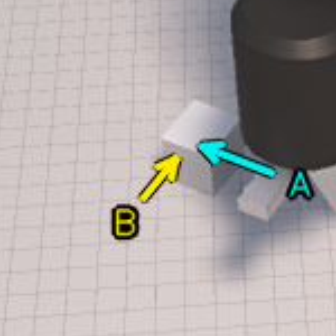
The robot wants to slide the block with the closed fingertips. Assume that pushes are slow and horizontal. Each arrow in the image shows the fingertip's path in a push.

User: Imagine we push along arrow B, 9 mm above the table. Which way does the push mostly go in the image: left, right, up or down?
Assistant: up

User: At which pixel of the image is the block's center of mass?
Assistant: (203, 148)

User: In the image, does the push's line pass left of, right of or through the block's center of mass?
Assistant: Left of it

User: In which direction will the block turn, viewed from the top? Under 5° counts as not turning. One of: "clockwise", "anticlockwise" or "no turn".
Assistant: clockwise
